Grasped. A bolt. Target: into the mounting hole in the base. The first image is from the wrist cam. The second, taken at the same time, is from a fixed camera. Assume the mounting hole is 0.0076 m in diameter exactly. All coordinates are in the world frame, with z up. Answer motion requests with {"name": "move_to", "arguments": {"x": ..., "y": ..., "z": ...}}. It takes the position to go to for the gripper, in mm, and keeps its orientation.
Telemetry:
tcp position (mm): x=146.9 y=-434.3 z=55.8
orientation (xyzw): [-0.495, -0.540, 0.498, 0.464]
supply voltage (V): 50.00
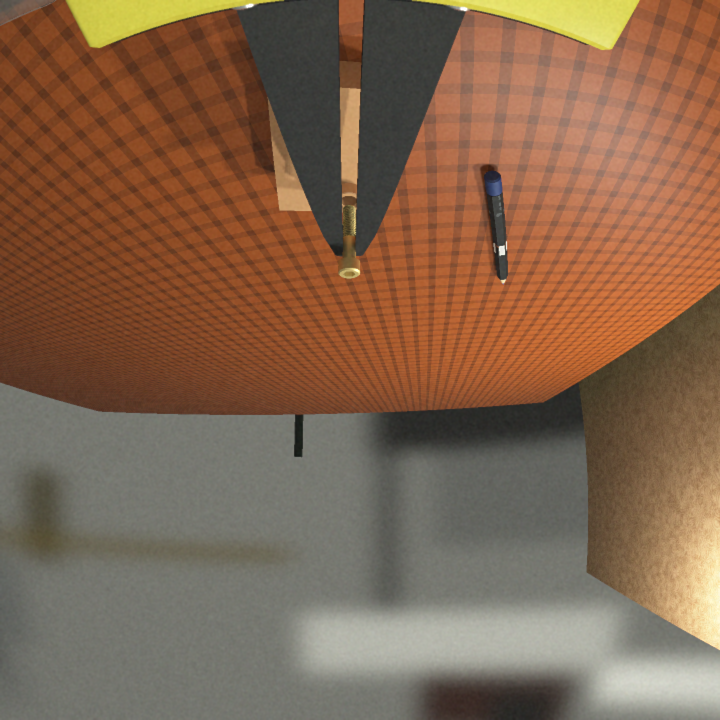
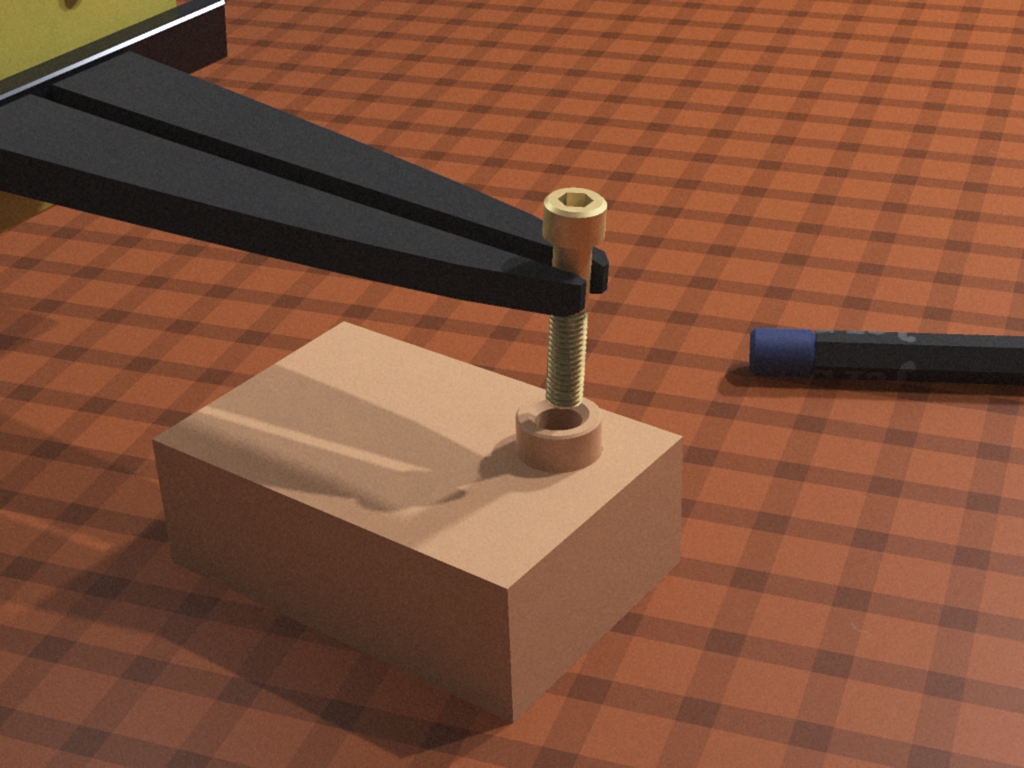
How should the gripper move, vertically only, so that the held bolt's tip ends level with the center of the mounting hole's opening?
{"name": "move_to", "arguments": {"x": 146.9, "y": -434.3, "z": 53.1}}

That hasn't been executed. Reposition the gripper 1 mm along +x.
{"name": "move_to", "arguments": {"x": 147.9, "y": -434.3, "z": 55.8}}
